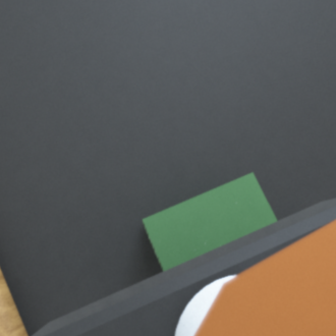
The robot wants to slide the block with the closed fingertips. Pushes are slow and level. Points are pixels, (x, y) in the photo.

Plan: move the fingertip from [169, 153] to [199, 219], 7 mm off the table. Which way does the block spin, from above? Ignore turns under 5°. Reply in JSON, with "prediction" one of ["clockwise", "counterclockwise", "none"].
{"prediction": "none"}

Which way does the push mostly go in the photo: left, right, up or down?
down
